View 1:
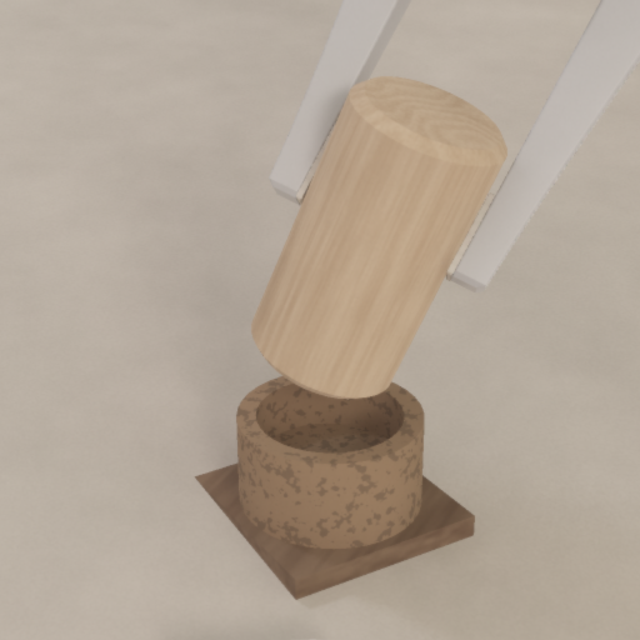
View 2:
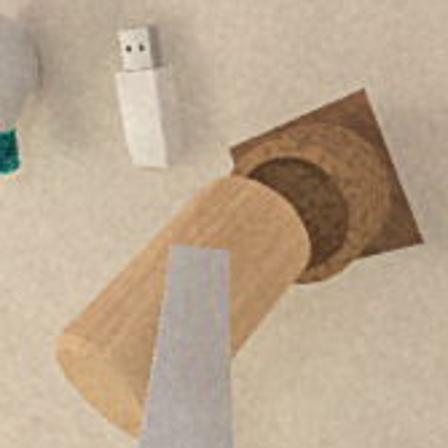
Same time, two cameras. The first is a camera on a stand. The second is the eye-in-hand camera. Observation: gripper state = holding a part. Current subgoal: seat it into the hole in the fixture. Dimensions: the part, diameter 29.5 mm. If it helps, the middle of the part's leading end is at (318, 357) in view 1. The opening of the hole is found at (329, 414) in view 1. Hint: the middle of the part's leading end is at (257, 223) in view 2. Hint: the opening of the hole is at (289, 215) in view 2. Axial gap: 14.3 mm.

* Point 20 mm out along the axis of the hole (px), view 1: (329, 326)
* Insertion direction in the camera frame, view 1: [0.07, 0.89, 0.46]
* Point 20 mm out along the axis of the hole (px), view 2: (253, 242)
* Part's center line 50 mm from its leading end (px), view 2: (120, 378)
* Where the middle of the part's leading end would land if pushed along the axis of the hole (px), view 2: (282, 205)
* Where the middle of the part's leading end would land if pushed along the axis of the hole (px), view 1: (318, 419)
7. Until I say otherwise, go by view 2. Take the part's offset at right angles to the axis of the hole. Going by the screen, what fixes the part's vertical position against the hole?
Bring it lower
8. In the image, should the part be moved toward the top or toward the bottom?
Bottom
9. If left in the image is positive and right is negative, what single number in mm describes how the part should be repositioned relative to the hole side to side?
-2.1 mm
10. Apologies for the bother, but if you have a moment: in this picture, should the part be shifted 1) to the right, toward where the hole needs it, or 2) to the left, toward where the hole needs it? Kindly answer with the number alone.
1
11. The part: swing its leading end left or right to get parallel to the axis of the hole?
Left
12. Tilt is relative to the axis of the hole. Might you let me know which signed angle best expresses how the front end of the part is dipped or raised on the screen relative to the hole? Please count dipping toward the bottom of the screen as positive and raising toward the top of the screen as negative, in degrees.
-21°
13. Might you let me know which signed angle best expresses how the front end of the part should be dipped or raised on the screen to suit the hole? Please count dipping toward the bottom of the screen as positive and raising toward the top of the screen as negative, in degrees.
+21°
